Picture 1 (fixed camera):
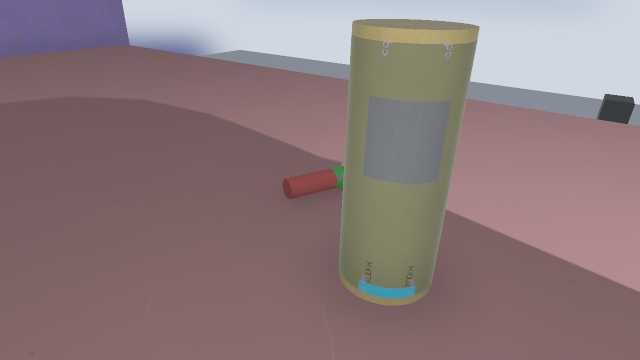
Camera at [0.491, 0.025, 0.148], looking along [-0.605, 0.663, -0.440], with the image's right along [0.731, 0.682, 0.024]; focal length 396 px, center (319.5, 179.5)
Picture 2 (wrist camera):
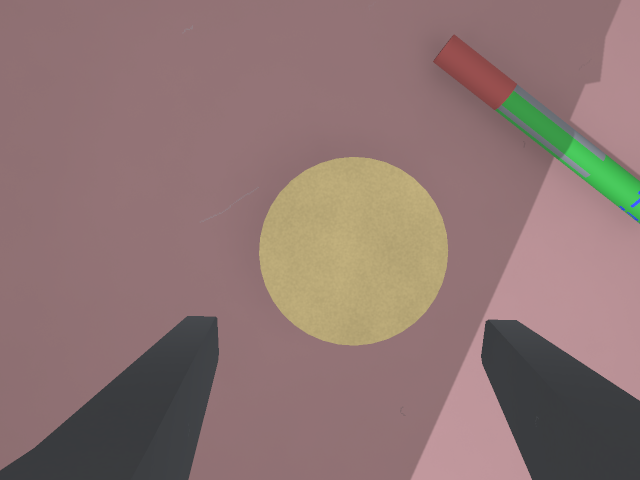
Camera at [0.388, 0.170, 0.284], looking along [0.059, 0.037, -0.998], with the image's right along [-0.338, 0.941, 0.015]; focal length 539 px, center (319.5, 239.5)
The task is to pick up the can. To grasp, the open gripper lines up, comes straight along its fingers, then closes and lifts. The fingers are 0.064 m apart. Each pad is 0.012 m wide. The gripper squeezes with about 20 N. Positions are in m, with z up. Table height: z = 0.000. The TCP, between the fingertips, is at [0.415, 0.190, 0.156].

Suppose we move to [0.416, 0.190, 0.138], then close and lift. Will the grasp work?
No.

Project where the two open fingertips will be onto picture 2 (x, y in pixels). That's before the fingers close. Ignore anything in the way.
[229, 322] and [462, 325]

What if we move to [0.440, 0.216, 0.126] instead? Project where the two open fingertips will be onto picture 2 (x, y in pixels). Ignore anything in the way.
[290, 418] and [502, 420]

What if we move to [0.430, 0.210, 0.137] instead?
[282, 395] and [510, 397]

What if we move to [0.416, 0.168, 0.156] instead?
[131, 310] and [398, 313]
